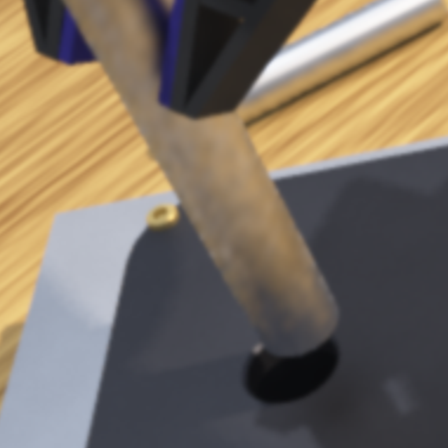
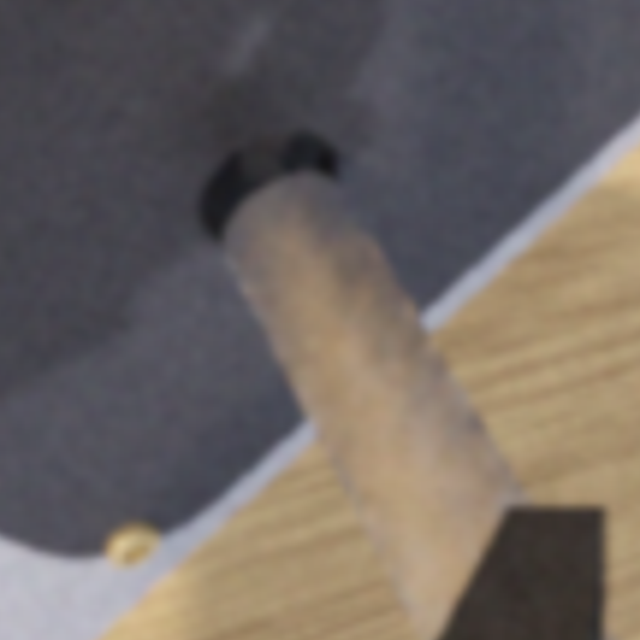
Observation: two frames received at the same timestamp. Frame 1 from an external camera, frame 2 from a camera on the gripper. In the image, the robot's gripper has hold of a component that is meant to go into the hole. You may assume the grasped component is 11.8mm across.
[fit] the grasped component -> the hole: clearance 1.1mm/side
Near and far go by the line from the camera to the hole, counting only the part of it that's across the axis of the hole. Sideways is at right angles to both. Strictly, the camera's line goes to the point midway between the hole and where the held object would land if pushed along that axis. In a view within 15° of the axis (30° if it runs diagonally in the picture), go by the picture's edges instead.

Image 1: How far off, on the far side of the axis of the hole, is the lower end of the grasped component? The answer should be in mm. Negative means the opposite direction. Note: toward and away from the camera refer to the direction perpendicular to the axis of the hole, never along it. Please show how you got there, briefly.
Image 1: tip at [303, 332], hole at [290, 364]
Image 2: tip at [278, 212], hole at [272, 193]
Let g be the gap along the axis, d the offset away from image 1's camera, and s the offset to the right in image 1
s ≈ 3.6 mm
In image 1 it looks 3.3 mm out along the axis: 0.72 g + 0.69 d - 0.01 s = 3.3
In image 2 it looks -0.2 mm across the axis (right is positive): -0.77 d - 0.64 s = -0.2
Solving: g = 7.3 mm, d = -2.7 mm
=> -2.7

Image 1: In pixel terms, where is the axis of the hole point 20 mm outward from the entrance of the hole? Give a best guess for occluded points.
[245, 270]

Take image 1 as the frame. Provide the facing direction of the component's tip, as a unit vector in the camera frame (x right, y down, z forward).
[0.24, 0.72, 0.65]

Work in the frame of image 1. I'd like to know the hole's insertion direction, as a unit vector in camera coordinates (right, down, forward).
[0.20, 0.73, 0.65]

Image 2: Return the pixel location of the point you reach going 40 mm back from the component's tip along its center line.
[464, 543]

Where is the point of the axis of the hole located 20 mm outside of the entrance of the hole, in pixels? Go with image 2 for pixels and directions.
[343, 330]

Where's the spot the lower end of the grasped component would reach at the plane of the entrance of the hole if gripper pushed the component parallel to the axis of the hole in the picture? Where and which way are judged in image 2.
[254, 165]

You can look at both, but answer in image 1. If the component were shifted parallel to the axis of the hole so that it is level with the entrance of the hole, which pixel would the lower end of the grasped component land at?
[318, 364]
